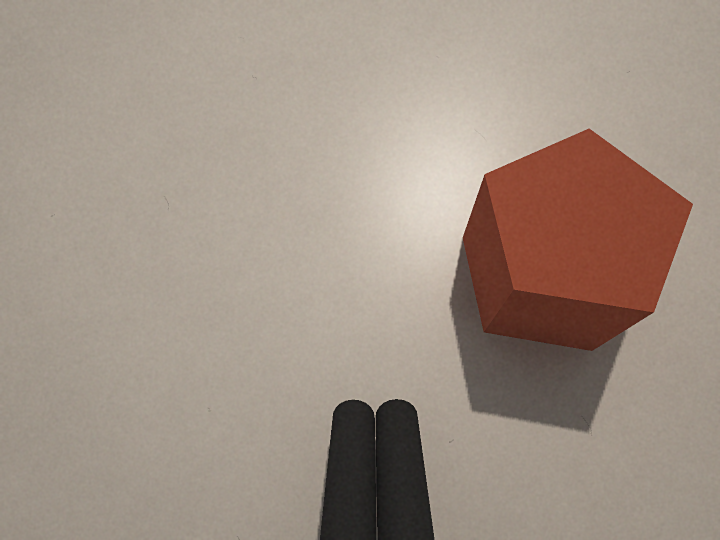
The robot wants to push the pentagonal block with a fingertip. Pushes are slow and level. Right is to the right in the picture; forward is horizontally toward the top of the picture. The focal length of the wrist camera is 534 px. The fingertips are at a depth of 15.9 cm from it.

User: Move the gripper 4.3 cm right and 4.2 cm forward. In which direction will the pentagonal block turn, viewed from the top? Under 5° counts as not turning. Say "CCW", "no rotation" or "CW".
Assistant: no rotation

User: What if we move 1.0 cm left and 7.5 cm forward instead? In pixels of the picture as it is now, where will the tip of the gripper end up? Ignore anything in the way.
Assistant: (343, 198)
